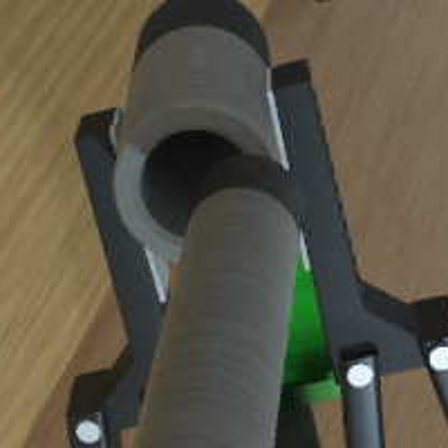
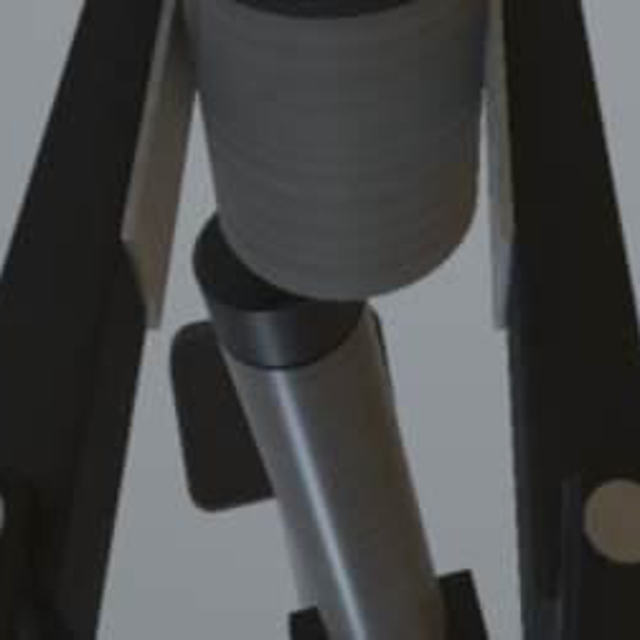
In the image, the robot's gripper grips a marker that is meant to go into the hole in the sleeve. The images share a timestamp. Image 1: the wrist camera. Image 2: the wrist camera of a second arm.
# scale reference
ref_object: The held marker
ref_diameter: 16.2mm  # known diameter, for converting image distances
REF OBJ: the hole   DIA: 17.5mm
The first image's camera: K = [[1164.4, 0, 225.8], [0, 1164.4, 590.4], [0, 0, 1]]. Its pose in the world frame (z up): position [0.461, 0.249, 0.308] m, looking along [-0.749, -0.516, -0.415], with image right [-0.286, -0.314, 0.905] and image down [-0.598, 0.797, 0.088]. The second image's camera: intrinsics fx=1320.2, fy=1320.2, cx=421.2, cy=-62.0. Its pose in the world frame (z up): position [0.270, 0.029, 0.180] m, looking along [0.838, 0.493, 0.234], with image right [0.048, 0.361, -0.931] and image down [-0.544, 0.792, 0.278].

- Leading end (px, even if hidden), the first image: (250, 202)
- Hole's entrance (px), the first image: (196, 189)
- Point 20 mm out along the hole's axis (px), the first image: (193, 249)
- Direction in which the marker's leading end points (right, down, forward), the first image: [0.11, -0.73, 0.67]
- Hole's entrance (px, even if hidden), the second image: (348, 189)
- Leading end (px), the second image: (269, 238)
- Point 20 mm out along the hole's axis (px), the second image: (354, 304)
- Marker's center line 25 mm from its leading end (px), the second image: (313, 381)
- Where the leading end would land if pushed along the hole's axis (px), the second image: (264, 201)
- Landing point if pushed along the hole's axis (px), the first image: (249, 185)
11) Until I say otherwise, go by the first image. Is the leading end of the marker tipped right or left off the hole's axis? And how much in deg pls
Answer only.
6° right
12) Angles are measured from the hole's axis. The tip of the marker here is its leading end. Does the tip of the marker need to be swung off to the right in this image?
No.
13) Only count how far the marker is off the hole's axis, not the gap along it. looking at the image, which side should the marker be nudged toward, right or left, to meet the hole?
left
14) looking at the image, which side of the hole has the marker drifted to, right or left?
right
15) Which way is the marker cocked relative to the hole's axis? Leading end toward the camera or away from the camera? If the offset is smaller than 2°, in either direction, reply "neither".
Toward
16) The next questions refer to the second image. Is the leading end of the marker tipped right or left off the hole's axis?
Left
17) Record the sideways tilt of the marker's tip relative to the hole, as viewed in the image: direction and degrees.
Left, 7°
